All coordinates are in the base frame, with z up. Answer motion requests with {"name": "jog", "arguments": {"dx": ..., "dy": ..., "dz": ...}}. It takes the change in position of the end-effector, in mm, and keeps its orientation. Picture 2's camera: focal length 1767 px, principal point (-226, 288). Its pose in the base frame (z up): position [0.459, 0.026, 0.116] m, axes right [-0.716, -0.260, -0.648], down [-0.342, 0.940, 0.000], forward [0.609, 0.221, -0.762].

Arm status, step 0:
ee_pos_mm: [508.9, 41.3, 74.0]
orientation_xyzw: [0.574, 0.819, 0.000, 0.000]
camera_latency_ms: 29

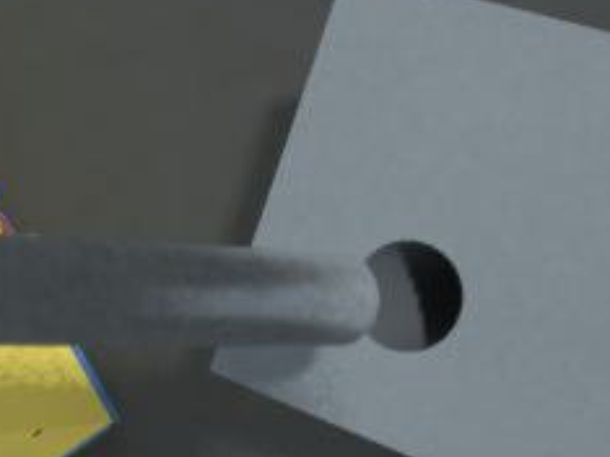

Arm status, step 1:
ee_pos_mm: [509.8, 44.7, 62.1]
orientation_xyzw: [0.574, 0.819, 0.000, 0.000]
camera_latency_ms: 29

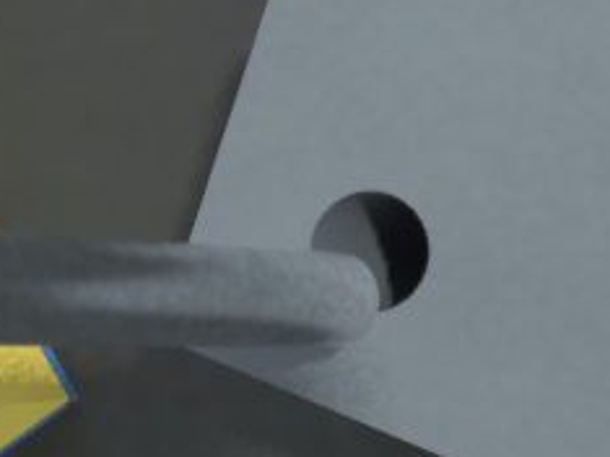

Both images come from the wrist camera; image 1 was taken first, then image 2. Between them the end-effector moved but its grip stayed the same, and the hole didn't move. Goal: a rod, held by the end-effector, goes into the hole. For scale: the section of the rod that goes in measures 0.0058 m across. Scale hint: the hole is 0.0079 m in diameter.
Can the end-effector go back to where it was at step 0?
{"name": "jog", "arguments": {"dx": -0.9, "dy": -3.4, "dz": 11.9}}

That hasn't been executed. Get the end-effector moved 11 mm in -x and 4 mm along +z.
{"name": "jog", "arguments": {"dx": -11.0, "dy": 0.0, "dz": 4.0}}

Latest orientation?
[0.574, 0.819, 0.000, 0.000]
